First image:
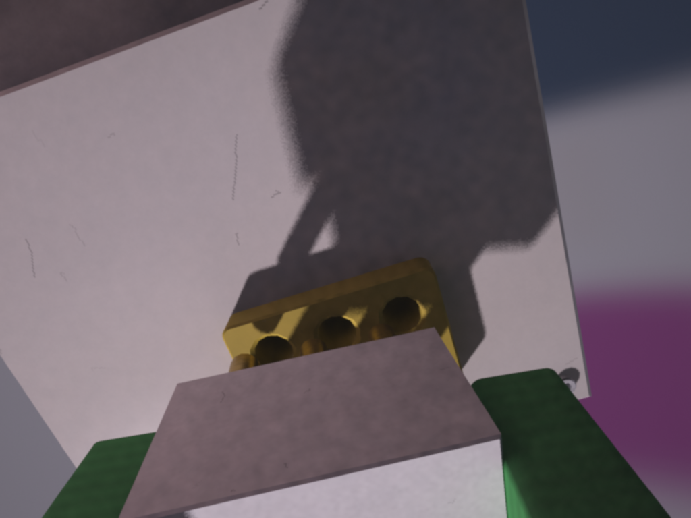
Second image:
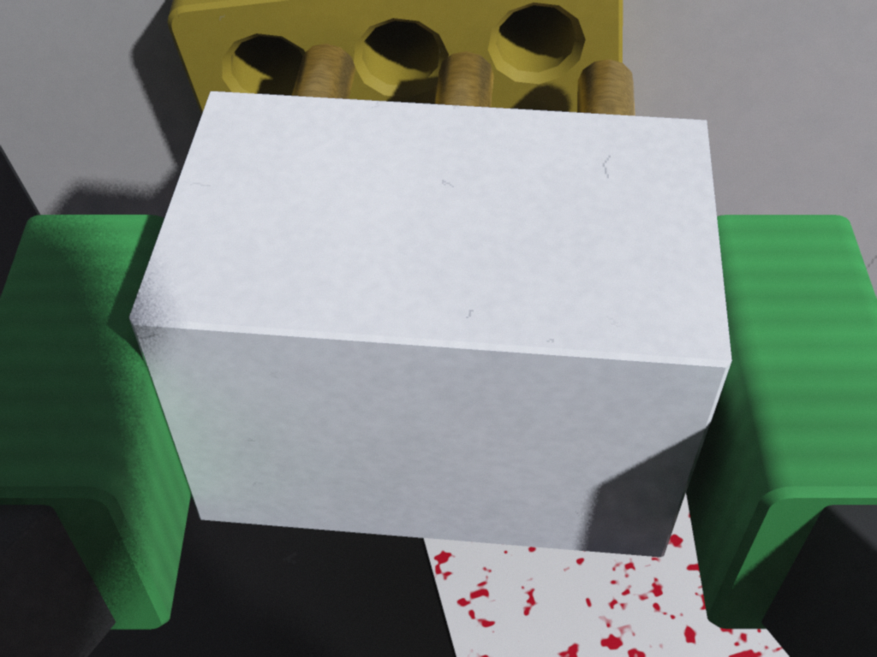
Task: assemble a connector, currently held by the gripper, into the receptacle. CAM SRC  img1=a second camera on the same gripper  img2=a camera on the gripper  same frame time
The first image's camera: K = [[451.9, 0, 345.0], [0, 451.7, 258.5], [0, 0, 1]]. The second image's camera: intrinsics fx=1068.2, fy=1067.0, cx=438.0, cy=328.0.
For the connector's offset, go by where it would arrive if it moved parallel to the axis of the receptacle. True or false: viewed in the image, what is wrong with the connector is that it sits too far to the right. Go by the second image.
True

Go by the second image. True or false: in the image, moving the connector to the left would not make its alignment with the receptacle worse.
True

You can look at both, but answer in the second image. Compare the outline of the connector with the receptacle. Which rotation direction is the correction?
Counterclockwise

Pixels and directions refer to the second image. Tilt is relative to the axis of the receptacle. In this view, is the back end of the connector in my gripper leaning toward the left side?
Yes

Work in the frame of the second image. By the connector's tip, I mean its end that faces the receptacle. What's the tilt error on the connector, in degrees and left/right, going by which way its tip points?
5.2° right
